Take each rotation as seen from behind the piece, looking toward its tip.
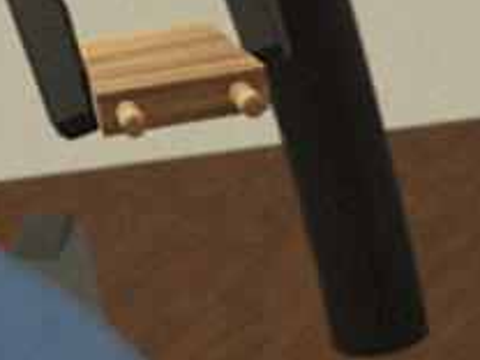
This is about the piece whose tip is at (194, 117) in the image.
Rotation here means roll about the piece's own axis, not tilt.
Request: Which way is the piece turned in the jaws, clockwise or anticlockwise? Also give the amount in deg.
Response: anticlockwise, 12 degrees
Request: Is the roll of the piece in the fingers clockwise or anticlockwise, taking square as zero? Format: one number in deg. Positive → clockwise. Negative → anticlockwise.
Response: -12
